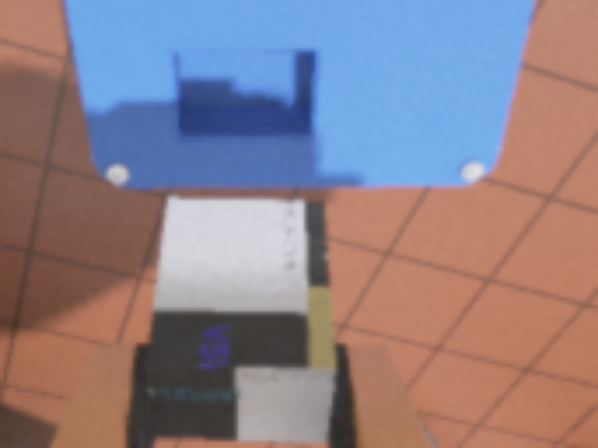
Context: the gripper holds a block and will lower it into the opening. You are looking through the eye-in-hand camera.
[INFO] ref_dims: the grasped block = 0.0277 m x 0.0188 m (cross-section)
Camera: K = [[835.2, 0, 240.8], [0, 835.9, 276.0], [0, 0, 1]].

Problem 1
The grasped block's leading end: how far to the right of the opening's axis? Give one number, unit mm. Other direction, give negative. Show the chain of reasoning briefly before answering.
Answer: Leading end at (246, 238), opening at (244, 98)
Gap along the axis ≈ 43.1 mm
Pushed straight in, it lands at (248, 109)
Its miss has a component of 4.7 px to the right
Scale that way ≈ 4.54 px/mm
Offset = 4.7 / 4.54 = 1.0 mm
So: +1.0
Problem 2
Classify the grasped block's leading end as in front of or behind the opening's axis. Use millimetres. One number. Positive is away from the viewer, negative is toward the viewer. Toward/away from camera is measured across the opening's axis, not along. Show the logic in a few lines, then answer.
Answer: Leading end at (246, 238), opening at (244, 98)
Gap along the axis ≈ 43.1 mm
Pushed straight in, it lands at (248, 109)
Its miss has a component of 10.6 px away from the viewer
Scale that way ≈ 3.9 px/mm
Offset = 10.6 / 3.9 = 2.7 mm
So: +2.7
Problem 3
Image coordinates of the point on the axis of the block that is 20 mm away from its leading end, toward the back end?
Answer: (243, 319)
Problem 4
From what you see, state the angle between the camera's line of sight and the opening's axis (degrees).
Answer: 32
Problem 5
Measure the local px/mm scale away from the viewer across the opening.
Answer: 3.9
